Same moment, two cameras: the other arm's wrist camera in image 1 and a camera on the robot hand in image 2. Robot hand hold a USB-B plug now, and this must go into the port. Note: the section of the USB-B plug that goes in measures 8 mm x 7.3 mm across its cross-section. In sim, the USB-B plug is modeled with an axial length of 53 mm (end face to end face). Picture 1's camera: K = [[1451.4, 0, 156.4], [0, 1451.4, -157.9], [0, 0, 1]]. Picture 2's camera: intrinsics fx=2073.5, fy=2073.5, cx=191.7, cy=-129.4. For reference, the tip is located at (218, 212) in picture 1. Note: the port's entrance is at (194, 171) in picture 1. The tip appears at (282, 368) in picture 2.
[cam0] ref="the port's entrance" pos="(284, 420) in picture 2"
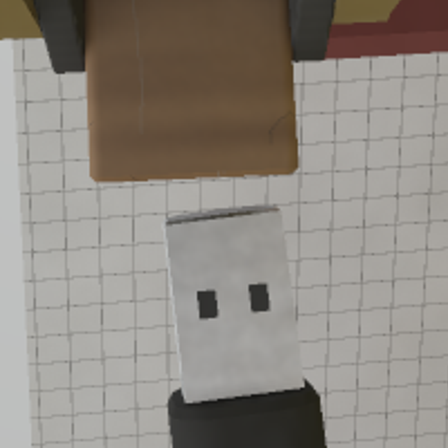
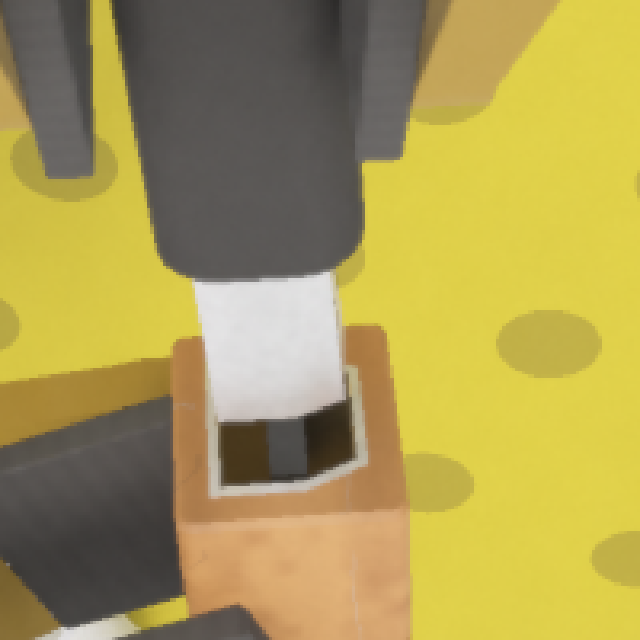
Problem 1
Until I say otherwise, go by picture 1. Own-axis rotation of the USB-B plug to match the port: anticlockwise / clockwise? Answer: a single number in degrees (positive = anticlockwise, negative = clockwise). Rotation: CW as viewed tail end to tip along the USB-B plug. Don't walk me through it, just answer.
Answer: 4

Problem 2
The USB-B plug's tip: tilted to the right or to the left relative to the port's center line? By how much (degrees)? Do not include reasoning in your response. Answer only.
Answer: Left, 4°

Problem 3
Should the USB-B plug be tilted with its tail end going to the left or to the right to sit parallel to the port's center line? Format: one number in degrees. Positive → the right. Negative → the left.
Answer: -4

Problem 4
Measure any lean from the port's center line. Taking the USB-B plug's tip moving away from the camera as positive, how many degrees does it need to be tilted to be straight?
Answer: -3°

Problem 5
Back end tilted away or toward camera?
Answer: toward

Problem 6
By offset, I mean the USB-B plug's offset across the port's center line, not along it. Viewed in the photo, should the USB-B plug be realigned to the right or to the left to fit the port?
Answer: Left

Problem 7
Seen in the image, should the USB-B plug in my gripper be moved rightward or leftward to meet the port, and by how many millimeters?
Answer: Leftward, 1.5 mm
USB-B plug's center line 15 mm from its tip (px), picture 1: (246, 436)
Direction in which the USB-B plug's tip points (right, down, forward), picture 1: [-0.12, -0.97, 0.20]
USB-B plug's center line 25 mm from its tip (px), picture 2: (234, 36)
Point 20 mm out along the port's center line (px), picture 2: (267, 186)
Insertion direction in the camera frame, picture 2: [0.07, 0.78, 0.62]
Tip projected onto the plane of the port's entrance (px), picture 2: (284, 398)
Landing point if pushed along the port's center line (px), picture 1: (216, 170)
